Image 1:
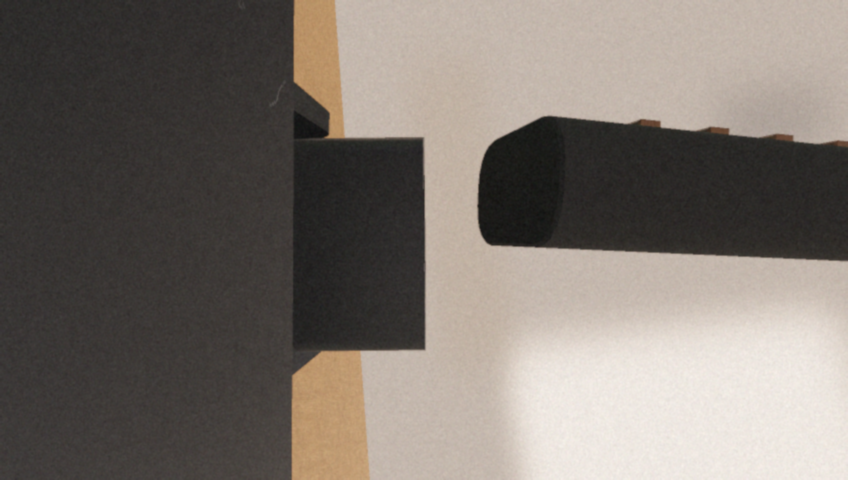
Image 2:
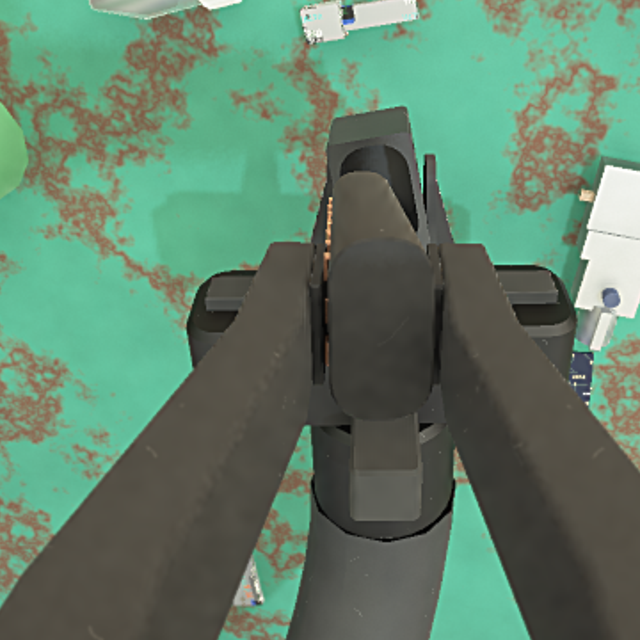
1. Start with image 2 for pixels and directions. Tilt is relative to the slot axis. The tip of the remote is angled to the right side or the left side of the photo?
It is angled to the left side.
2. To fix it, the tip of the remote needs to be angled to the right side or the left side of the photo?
It needs to be angled to the right side.
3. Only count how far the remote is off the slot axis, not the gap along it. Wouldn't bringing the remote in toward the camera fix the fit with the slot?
Yes
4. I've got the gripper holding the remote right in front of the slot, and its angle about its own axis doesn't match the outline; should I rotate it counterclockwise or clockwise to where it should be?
Rotate it 11° counterclockwise.
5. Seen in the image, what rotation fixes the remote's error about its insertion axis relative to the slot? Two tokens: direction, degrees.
anticlockwise 11
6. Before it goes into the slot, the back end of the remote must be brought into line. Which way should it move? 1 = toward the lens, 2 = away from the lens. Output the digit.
2
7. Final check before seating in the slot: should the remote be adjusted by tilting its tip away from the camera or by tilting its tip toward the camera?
It should be adjusted by tilting its tip 14° toward the camera.
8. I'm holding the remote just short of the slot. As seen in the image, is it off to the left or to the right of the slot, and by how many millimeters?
To the left, 5.4 mm
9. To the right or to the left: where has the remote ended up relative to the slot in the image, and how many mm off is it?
To the left, 5.4 mm
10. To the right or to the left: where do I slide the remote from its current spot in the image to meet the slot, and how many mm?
To the right, 5.4 mm
